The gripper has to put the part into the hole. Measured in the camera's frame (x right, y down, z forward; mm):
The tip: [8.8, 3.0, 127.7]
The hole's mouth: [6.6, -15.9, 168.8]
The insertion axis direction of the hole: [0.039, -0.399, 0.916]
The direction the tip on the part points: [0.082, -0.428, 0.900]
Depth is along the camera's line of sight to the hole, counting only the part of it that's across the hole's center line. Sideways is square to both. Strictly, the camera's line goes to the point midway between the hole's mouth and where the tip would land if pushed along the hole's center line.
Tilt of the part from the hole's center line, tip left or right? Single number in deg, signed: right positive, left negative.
3
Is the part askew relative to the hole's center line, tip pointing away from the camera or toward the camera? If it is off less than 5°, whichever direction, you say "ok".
ok
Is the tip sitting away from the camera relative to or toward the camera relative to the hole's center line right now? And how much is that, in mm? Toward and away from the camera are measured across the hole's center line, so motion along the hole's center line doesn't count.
away, 1 mm
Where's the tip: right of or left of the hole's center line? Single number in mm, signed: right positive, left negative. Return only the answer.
4
